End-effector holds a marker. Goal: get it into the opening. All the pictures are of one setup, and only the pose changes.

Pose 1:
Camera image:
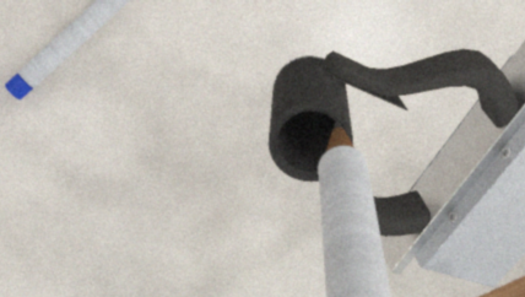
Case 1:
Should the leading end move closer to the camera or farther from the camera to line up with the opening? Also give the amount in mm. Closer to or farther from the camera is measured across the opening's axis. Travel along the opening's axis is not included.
farther, 6.9 mm

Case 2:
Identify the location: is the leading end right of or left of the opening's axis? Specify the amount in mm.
right, 8.7 mm

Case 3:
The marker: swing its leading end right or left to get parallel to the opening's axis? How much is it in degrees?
right, 0.5 degrees

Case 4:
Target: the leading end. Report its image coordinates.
(337,123)

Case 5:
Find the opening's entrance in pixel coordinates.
(310,144)

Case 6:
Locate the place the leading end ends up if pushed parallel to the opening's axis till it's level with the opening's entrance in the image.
(337,122)

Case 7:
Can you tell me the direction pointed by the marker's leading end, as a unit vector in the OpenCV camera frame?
[-0.03, -0.63, 0.77]

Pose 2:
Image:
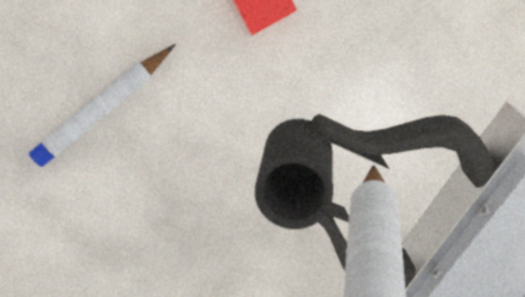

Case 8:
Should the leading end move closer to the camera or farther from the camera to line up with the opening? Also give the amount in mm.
farther, 12.1 mm

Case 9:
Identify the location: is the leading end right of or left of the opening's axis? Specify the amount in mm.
right, 26.6 mm

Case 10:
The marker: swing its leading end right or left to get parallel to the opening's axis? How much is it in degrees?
left, 3.2 degrees

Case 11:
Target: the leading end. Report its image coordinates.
(373,166)

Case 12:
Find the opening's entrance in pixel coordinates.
(293,194)

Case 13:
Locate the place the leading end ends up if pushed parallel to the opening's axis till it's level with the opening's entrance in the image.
(372,158)

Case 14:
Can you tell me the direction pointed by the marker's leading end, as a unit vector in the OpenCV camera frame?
[0.07, -0.52, 0.85]

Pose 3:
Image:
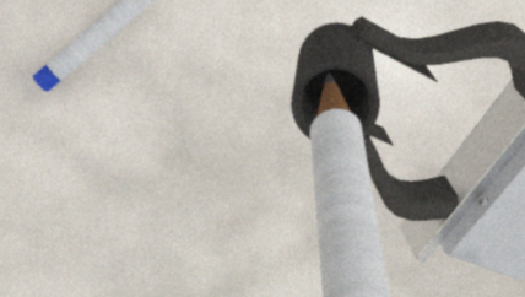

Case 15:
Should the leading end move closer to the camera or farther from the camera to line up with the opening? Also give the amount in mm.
farther, 9.5 mm

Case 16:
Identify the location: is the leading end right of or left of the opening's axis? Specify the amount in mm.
left, 2.1 mm

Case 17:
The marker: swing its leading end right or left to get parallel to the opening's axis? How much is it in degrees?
right, 4.5 degrees

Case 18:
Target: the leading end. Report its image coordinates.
(329,75)

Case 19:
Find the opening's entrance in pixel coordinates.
(335,105)

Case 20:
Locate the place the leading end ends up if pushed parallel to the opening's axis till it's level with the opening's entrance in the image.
(329,73)

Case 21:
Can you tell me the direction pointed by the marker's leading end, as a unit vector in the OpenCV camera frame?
[-0.05, -0.74, 0.67]

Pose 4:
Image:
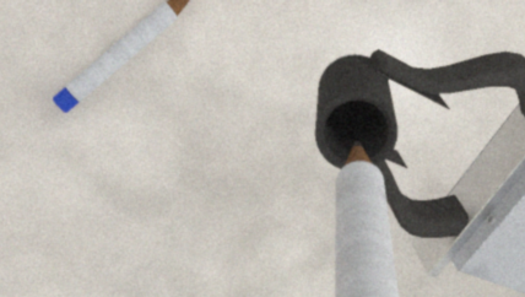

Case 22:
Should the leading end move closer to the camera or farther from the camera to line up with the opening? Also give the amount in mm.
0.0 mm

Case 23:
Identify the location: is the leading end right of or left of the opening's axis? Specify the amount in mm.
0.0 mm

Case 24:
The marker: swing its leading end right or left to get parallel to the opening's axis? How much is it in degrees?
0.0 degrees

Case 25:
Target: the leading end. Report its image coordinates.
(356,142)

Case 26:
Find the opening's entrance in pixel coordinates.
(356,133)

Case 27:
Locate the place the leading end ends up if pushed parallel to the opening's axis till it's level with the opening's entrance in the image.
(356,133)

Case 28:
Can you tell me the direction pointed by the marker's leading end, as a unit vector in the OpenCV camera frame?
[0.02, -0.59, 0.81]

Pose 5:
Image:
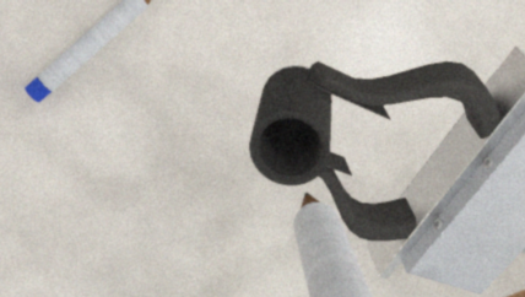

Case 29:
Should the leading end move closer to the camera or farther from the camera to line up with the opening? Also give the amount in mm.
closer, 9.3 mm

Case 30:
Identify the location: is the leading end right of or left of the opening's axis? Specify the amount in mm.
right, 7.2 mm

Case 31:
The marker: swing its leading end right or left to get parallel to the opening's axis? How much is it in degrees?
right, 6.8 degrees

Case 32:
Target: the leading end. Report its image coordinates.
(306,194)

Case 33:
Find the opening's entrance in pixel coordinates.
(289,149)

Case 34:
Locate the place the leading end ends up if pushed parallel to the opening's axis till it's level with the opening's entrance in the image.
(308,177)

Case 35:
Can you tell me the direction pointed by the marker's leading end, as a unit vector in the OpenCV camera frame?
[-0.12, -0.44, 0.89]

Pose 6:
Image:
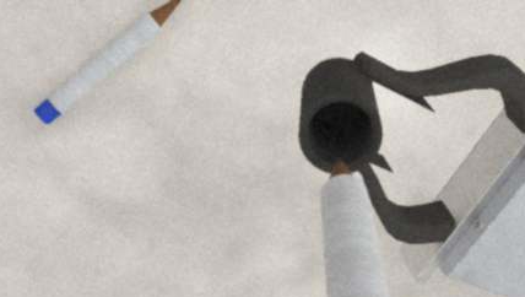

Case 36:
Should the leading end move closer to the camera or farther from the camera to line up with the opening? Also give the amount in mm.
closer, 6.5 mm

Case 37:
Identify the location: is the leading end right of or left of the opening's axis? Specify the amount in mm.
left, 1.2 mm

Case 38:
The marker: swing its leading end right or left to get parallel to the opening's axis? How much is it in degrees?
right, 1.7 degrees

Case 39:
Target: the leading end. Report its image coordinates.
(338,159)

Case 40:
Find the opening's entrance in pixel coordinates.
(340,135)

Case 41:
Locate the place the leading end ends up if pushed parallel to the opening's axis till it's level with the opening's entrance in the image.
(338,155)

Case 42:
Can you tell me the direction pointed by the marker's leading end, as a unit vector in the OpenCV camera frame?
[-0.03, -0.54, 0.84]

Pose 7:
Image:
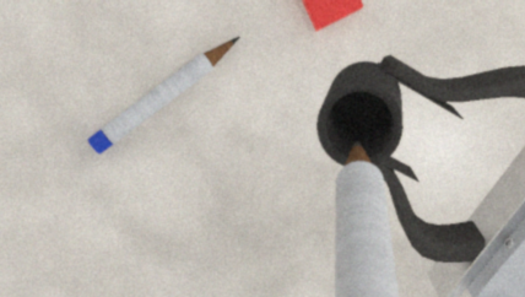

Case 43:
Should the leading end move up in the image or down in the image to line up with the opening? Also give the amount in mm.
up, 4.9 mm

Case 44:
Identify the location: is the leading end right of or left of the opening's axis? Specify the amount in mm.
left, 0.7 mm

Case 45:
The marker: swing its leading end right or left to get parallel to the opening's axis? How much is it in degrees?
right, 4.4 degrees

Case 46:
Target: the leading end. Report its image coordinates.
(356,142)

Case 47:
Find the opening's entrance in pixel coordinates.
(359,127)

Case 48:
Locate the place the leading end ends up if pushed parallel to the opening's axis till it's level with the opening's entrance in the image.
(357,142)

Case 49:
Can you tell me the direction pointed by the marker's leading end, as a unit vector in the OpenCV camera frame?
[0.02, -0.59, 0.81]
